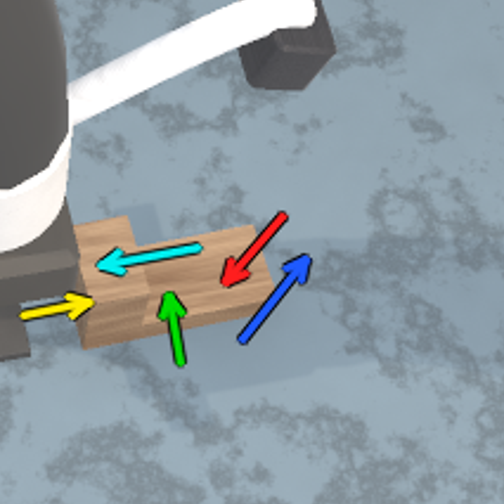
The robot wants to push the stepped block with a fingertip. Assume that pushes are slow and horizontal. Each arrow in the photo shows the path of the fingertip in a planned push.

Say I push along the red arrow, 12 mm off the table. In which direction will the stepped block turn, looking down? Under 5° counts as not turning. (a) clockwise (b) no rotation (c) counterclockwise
a
